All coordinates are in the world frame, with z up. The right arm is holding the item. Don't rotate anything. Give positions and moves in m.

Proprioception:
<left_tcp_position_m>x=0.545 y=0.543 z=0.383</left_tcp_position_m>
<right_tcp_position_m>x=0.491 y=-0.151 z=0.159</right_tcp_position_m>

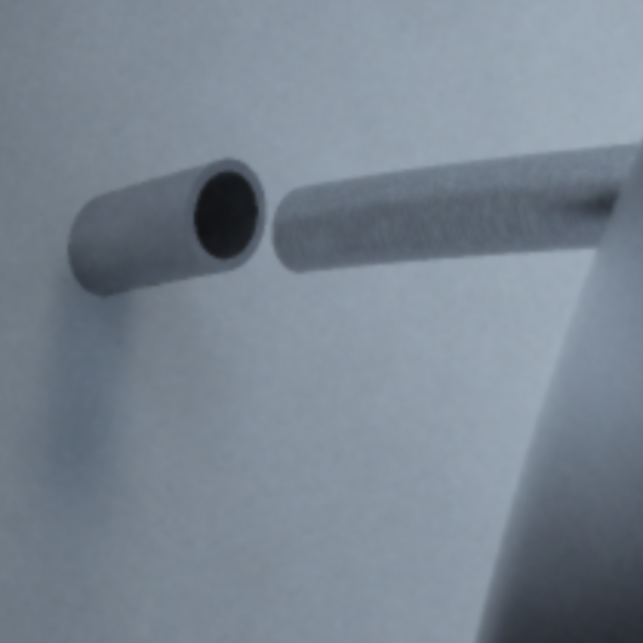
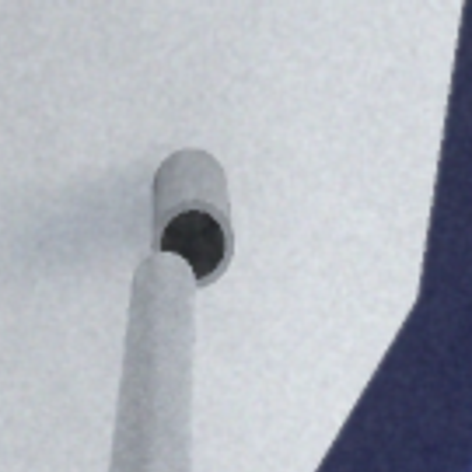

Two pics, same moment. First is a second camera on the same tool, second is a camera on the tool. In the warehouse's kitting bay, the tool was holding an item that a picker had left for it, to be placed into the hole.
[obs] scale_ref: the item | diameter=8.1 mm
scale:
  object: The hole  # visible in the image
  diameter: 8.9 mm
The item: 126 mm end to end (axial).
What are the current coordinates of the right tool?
x=0.491 y=-0.151 z=0.159

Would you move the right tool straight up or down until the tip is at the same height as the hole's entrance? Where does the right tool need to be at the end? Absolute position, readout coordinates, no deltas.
x=0.491 y=-0.151 z=0.143
